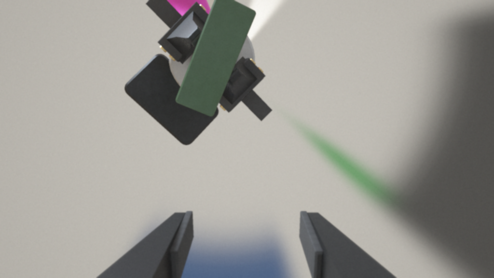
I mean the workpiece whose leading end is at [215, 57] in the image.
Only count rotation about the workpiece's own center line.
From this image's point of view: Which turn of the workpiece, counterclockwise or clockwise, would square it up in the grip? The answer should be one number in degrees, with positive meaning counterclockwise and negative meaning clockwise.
-22

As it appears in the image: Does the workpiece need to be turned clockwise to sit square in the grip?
yes

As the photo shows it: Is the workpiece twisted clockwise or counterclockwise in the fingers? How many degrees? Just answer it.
22 degrees counterclockwise
